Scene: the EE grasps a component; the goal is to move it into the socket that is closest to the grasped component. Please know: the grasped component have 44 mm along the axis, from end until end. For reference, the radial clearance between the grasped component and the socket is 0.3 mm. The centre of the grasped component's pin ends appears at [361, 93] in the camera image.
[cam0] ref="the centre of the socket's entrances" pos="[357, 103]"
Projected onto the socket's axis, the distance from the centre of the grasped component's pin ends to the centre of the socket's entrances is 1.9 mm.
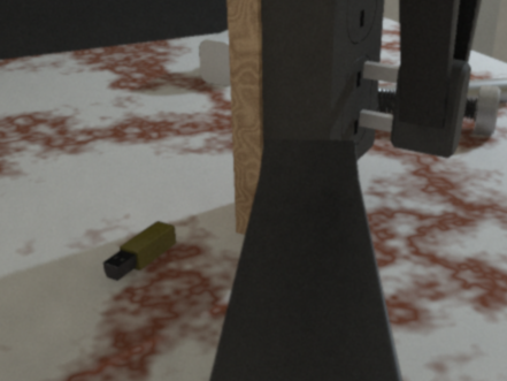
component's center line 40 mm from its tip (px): [451, 110]
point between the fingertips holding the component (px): [430, 114]
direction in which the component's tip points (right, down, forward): [-0.92, -0.23, 0.31]
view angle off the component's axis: 74 degrees
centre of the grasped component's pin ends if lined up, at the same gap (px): [361, 104]
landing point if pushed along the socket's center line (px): [357, 93]
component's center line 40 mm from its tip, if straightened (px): [450, 109]
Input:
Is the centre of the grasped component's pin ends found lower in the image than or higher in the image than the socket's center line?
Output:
higher
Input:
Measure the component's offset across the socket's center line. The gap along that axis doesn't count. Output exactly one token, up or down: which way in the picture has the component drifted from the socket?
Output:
up
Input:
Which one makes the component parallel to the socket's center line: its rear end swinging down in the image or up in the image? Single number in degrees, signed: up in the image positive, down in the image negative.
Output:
0
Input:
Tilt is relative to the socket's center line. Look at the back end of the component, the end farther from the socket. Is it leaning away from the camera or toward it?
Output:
Away
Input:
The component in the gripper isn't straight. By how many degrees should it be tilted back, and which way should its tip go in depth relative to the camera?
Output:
4°, tip away from the camera
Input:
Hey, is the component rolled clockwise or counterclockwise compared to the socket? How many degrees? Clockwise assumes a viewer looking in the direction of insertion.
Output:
0 degrees
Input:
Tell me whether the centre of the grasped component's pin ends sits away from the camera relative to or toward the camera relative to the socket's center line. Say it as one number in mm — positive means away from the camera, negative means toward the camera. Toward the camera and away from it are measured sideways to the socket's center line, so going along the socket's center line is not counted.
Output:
-2
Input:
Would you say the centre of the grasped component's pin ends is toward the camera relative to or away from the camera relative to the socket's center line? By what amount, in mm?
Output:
toward, 2 mm
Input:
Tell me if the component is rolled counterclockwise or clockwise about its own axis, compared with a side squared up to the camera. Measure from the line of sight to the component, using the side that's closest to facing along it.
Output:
counterclockwise
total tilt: 4 degrees
